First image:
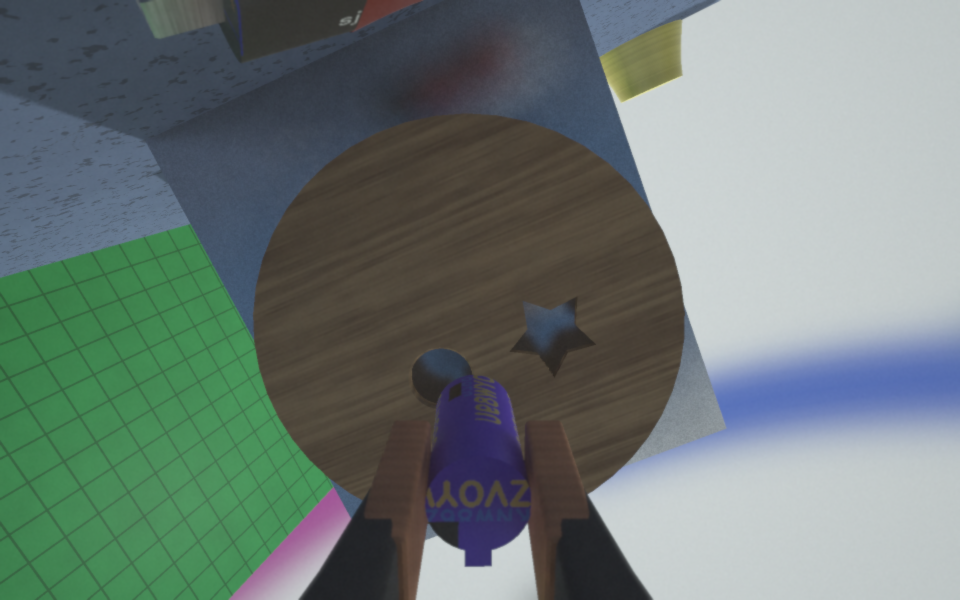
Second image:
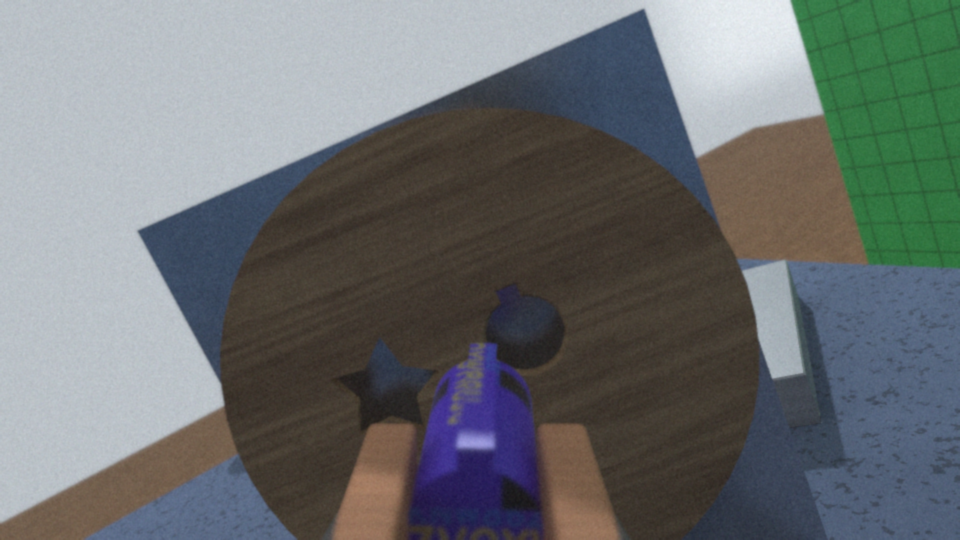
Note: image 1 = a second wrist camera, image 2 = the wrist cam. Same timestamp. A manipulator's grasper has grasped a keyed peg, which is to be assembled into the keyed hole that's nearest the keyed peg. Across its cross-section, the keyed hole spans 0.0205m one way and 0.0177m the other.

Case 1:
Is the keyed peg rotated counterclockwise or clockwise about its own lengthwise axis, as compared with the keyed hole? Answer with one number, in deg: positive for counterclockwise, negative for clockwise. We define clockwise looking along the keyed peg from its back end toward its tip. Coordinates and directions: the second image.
-23.5
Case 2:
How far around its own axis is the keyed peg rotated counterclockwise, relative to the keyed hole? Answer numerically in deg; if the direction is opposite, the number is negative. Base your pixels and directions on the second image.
-23.5
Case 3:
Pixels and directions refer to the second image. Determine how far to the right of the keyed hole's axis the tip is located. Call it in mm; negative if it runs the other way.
-9.9
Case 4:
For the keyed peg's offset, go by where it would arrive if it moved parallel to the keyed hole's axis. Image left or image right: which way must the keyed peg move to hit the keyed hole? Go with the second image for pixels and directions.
Image right
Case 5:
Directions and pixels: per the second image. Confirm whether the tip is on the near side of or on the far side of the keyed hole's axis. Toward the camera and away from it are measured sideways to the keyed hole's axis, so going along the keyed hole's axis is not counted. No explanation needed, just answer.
far side
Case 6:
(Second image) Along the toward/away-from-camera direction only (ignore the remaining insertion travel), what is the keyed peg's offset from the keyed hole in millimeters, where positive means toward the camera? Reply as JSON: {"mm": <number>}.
{"mm": -2.3}
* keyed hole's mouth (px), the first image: [441, 378]
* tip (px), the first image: [474, 410]
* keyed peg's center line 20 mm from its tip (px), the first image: [476, 453]
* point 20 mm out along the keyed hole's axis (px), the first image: [435, 408]
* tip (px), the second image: [482, 403]
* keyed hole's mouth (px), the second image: [525, 335]
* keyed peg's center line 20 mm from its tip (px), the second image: [479, 461]
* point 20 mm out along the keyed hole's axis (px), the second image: [532, 369]
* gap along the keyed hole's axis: 28.1 mm
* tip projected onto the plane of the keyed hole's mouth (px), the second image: [482, 350]
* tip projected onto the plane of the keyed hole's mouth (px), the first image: [475, 367]
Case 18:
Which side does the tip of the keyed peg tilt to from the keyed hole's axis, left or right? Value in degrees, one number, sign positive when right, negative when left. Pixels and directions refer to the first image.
-1.7
